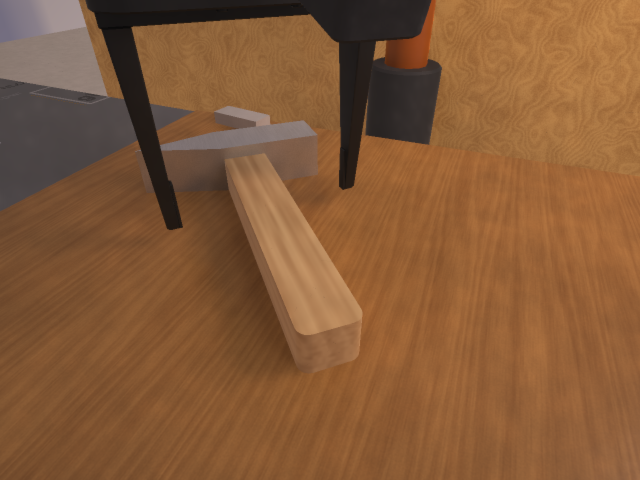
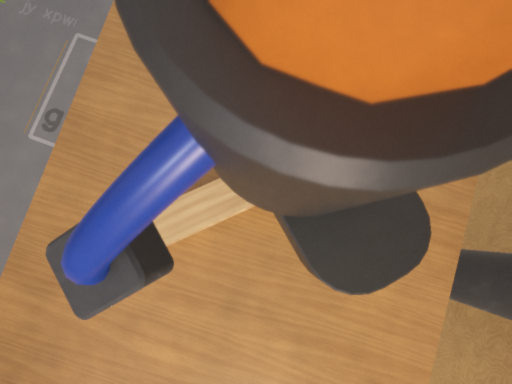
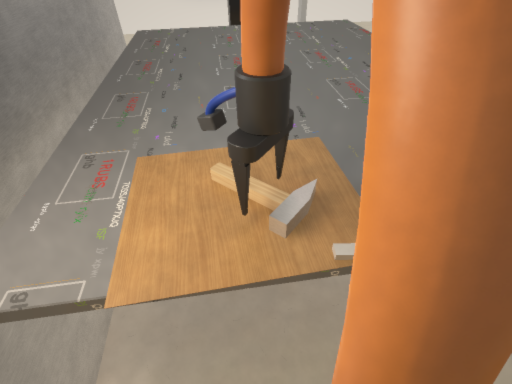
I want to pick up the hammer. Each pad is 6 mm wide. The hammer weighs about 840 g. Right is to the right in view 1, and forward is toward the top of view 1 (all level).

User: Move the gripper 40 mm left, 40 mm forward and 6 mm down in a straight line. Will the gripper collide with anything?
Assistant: Yes.
